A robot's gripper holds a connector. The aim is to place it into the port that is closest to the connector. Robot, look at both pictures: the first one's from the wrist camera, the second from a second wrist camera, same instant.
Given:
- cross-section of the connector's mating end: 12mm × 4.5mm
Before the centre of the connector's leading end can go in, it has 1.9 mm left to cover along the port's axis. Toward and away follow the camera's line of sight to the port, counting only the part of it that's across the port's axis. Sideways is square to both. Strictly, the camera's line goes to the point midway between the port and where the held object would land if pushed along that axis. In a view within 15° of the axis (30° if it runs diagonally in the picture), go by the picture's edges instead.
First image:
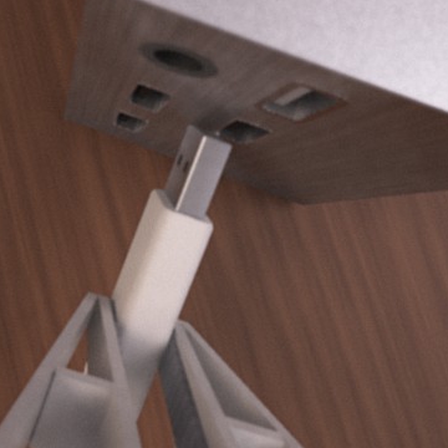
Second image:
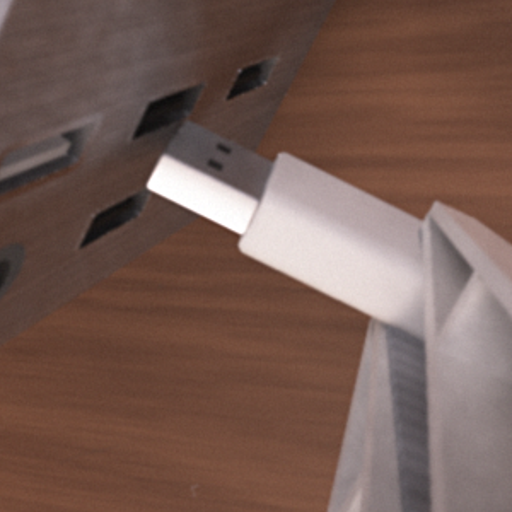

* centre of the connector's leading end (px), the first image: (209, 133)
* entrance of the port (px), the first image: (241, 132)
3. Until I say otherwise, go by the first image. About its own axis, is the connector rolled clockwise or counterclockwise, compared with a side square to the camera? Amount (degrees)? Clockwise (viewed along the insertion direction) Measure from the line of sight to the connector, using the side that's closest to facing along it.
clockwise, 15°
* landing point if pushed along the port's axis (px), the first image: (213, 122)
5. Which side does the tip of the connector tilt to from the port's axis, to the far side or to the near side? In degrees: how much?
near side, 17°
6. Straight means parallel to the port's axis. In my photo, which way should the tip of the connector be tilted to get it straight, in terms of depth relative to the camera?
Away from the camera
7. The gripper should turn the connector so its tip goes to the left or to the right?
So the tip goes to the left.
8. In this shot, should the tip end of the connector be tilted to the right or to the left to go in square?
It should be tilted to the left.
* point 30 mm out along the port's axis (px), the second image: (388, 262)
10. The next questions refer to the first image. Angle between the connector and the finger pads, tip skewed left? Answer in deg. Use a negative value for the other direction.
-1
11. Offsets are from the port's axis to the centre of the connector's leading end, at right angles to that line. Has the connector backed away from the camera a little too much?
No
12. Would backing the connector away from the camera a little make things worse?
No
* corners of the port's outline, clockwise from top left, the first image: (214, 132), (238, 119), (272, 131), (244, 143)
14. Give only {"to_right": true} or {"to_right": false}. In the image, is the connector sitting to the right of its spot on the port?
{"to_right": false}
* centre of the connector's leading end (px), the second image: (167, 151)
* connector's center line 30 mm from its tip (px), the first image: (142, 308)
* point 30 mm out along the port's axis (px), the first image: (181, 322)
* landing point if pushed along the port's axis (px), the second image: (154, 141)
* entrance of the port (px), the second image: (170, 109)
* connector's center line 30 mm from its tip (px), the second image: (397, 265)
